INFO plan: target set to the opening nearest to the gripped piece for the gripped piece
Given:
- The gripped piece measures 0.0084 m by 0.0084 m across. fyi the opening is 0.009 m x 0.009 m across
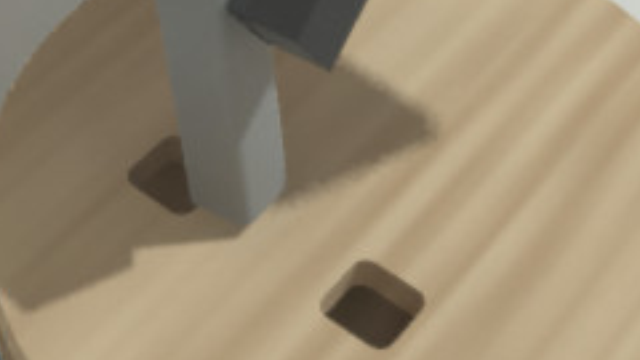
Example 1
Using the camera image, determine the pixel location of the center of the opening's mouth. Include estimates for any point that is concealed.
[178, 174]
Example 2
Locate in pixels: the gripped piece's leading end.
[239, 192]
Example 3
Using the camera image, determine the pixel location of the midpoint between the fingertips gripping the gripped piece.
[205, 9]
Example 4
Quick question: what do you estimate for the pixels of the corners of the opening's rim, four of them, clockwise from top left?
[120, 177], [173, 130], [235, 170], [183, 220]
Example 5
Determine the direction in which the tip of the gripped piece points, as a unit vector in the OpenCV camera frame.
[0.08, 0.70, 0.71]
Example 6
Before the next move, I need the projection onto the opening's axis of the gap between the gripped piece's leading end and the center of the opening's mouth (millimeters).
1 mm
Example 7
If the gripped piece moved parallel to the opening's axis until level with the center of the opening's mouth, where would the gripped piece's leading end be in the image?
[238, 197]
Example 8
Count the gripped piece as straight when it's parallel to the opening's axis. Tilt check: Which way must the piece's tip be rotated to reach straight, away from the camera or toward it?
The tip must be rotated 6° away from the camera.
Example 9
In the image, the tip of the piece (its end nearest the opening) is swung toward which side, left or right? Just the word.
right
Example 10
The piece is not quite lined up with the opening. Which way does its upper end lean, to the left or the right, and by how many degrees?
To the left, 9°
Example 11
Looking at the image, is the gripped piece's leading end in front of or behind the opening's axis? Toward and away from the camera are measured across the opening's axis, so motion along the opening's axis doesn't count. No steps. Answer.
In front
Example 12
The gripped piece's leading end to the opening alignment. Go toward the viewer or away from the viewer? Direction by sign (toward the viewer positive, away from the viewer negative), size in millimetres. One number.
-3
